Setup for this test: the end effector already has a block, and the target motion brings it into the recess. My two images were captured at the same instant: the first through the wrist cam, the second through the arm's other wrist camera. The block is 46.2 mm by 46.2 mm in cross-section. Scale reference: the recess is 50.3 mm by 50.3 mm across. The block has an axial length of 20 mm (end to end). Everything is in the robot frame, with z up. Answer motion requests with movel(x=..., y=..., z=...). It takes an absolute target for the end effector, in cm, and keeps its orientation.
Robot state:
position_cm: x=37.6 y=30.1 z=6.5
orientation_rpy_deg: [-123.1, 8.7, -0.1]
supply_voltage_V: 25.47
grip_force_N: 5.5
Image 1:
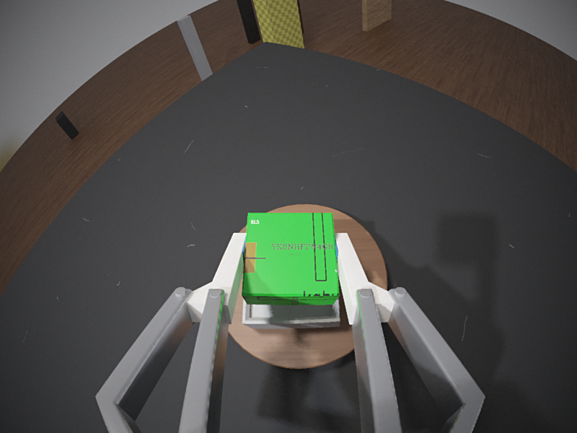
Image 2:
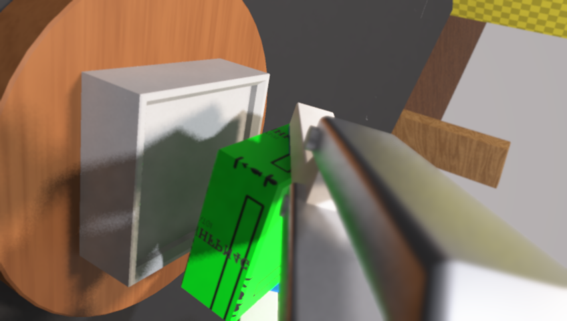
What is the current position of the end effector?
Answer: x=37.6 y=30.1 z=6.5

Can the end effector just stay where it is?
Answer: movel(x=37.6, y=30.1, z=6.5)
